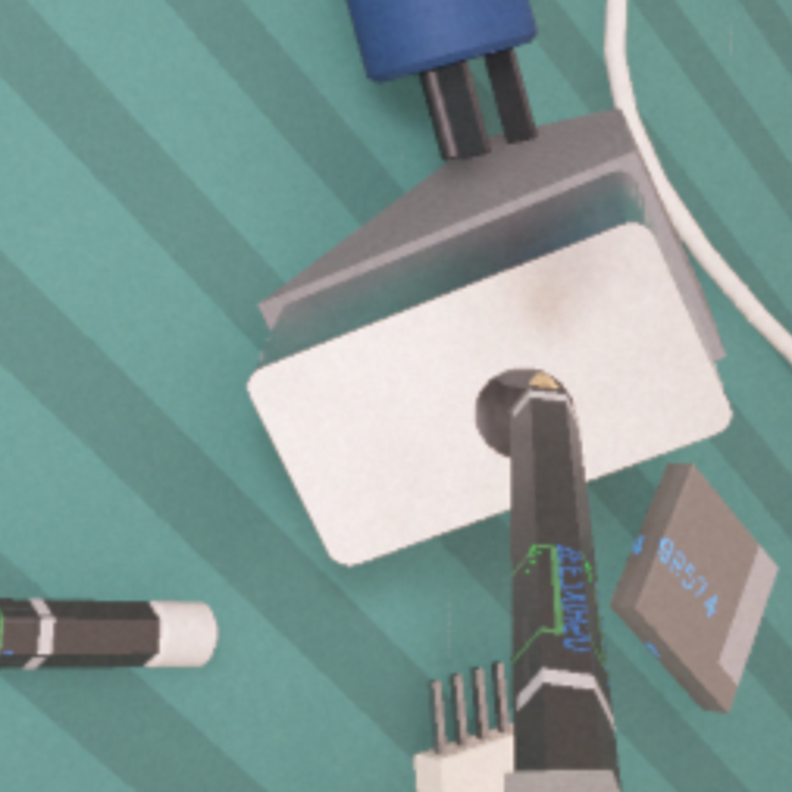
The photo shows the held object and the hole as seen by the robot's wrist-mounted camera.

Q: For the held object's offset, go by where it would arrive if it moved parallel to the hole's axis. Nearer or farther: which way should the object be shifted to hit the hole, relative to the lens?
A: Farther

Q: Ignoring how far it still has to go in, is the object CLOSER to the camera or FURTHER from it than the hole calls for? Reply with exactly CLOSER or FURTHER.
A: CLOSER

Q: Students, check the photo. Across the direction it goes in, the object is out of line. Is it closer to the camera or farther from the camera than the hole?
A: Closer

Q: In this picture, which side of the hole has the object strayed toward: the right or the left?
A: It has strayed toward the right.
